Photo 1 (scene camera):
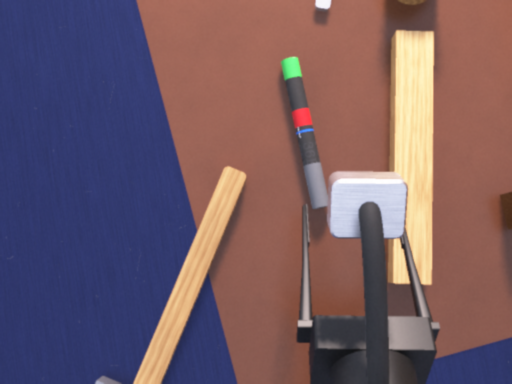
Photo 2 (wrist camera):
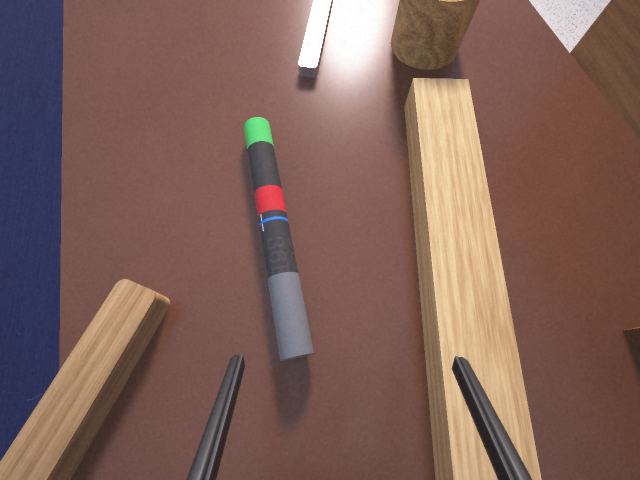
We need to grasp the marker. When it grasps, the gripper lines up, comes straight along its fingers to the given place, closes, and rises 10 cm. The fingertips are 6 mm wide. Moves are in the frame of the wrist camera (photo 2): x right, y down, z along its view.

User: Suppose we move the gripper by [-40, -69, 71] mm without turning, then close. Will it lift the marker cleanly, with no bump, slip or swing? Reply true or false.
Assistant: true

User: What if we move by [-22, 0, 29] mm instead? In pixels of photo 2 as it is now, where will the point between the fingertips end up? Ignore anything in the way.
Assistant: [292, 337]

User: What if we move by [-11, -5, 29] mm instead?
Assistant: [317, 325]

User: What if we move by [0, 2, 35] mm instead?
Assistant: [341, 337]

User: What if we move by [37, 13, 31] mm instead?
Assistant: [425, 364]
